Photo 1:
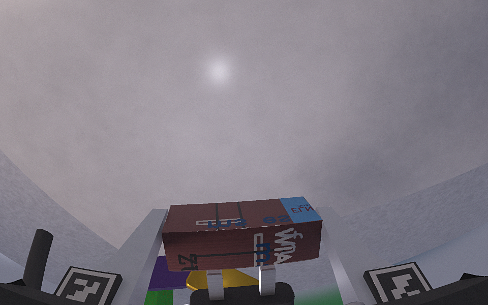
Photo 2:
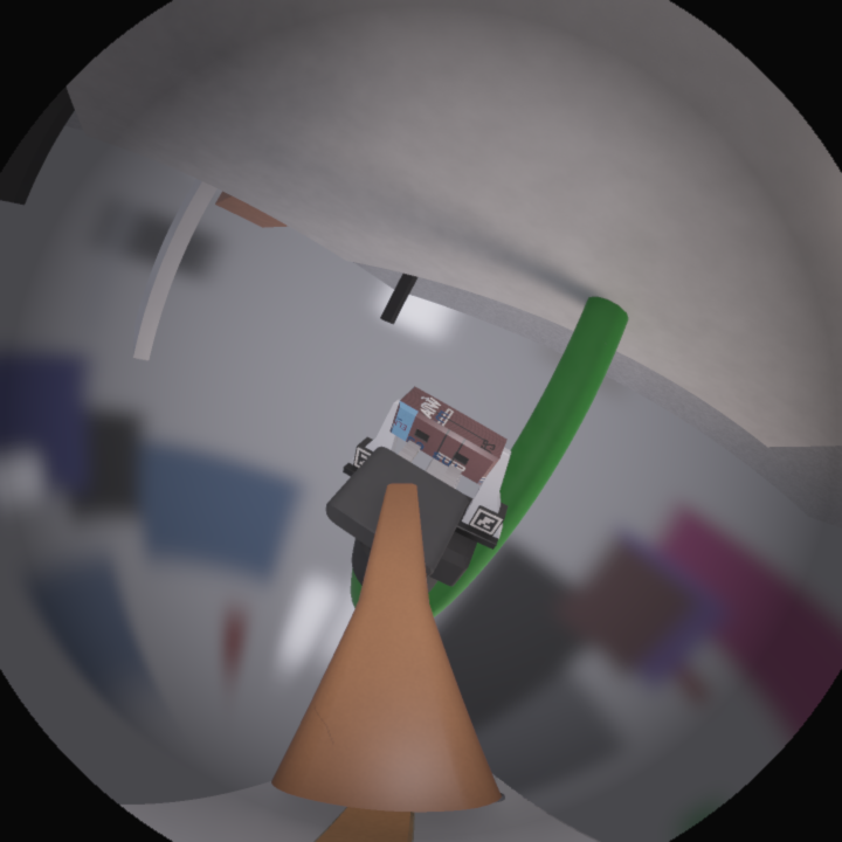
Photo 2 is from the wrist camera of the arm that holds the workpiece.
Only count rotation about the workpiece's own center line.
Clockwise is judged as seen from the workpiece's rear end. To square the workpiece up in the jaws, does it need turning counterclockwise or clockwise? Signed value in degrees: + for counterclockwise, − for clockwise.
18
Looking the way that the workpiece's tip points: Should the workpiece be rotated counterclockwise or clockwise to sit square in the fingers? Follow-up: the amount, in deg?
18° counterclockwise
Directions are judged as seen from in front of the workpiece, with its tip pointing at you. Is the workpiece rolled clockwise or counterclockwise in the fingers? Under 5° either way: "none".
counterclockwise
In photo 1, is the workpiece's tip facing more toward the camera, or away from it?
toward
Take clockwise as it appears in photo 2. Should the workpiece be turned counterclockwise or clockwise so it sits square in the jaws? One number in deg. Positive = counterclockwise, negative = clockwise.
18
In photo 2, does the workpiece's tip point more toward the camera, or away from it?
away
